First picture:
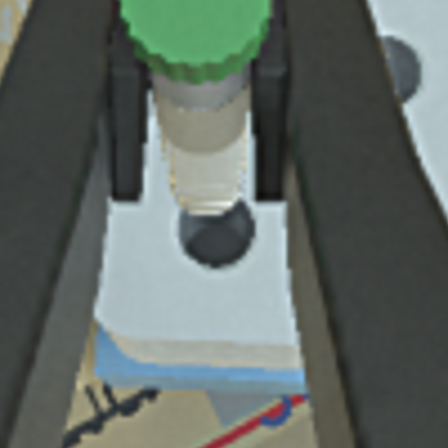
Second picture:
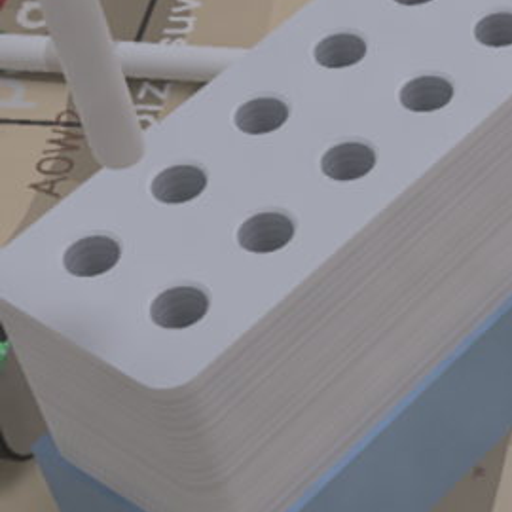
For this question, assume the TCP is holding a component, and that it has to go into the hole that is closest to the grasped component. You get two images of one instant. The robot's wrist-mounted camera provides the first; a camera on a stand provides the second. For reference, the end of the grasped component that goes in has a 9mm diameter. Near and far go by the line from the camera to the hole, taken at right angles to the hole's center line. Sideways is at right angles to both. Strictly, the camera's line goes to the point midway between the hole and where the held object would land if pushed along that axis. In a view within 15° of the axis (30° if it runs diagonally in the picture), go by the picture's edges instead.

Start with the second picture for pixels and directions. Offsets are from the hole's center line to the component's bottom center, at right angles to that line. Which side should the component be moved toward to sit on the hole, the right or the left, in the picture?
right
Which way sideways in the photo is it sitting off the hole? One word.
left
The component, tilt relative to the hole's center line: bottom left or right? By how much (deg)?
left, 0.1°
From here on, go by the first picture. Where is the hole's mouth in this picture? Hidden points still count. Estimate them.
(216, 227)
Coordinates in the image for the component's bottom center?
(206, 178)
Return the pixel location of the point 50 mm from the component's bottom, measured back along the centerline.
(200, 79)
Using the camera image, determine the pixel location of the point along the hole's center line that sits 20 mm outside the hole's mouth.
(215, 204)
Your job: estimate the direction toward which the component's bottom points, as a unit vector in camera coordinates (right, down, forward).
[0.00, 0.36, 0.93]
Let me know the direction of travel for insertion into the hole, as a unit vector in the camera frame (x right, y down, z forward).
[0.00, 0.36, 0.93]
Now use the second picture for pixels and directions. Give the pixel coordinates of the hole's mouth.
(177, 304)
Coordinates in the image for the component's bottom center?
(121, 153)
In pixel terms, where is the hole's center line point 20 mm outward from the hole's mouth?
(151, 227)
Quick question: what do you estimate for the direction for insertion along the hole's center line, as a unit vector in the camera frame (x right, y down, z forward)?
[0.04, 0.60, 0.80]
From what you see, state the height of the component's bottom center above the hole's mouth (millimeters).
38.7 mm
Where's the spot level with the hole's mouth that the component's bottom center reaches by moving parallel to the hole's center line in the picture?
(174, 307)
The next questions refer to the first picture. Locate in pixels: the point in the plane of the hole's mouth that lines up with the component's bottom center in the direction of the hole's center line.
(210, 227)
